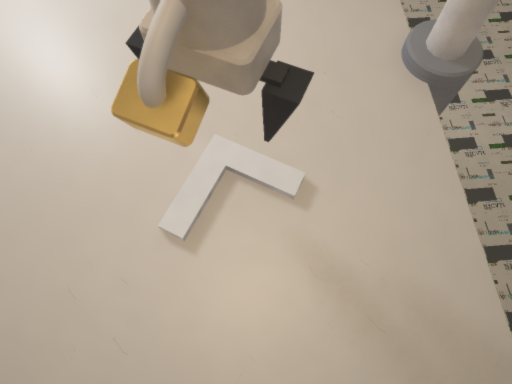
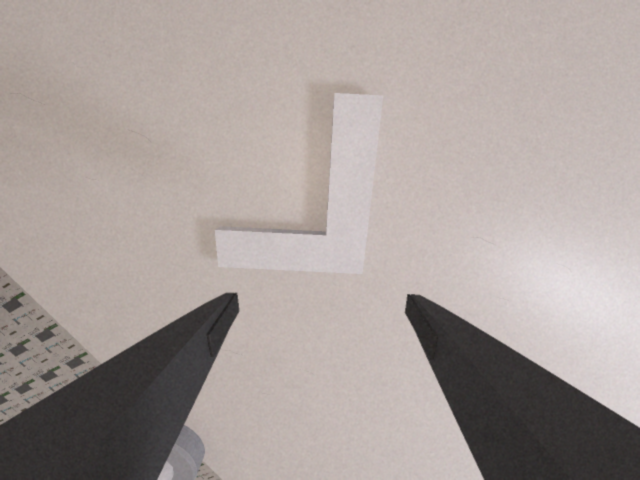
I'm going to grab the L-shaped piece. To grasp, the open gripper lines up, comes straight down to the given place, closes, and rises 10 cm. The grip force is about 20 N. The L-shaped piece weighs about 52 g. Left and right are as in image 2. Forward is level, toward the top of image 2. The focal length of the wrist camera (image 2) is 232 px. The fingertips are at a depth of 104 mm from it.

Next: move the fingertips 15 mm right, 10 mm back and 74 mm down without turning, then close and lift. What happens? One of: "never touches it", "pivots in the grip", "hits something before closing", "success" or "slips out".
hits something before closing

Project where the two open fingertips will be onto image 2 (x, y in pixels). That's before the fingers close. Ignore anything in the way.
(292, 258) and (391, 259)

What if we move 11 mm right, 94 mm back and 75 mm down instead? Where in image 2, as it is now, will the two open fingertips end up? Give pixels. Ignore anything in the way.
(292, 345) and (376, 346)

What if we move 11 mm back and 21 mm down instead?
(253, 297) and (390, 299)

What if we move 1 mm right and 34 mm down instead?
(260, 269) and (387, 270)

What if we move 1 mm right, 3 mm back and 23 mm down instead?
(255, 282) and (392, 283)

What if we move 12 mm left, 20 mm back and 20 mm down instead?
(233, 312) and (367, 313)

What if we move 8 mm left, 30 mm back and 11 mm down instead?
(236, 339) and (377, 341)

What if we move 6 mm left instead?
(224, 301) and (391, 303)

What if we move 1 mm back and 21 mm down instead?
(252, 280) and (392, 282)
